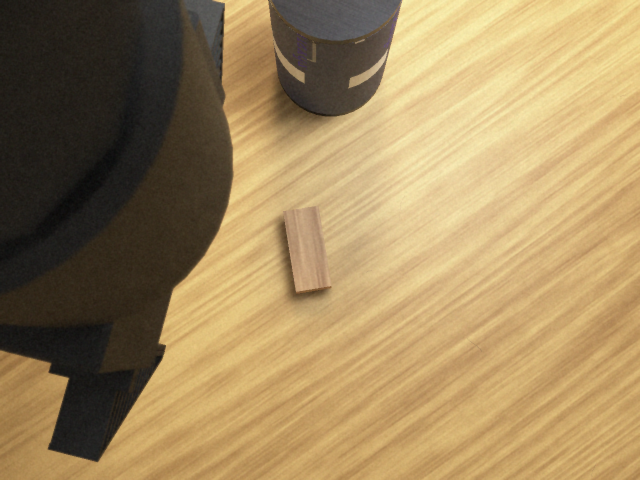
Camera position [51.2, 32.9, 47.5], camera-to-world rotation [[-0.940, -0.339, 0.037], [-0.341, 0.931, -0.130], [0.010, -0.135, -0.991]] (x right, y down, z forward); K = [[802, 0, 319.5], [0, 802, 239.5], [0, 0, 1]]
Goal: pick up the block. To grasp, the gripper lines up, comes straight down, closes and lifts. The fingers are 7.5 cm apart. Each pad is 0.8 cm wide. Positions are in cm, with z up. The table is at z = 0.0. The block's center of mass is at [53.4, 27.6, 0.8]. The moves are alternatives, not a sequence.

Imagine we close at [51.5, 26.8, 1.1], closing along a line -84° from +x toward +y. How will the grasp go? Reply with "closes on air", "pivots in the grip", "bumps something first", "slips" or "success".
slips

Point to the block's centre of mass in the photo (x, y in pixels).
[307, 250]

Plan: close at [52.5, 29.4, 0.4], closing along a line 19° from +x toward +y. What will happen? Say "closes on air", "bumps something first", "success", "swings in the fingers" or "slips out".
success

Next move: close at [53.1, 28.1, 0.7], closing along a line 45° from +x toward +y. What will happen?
It's held firmly, and lifts cleanly.
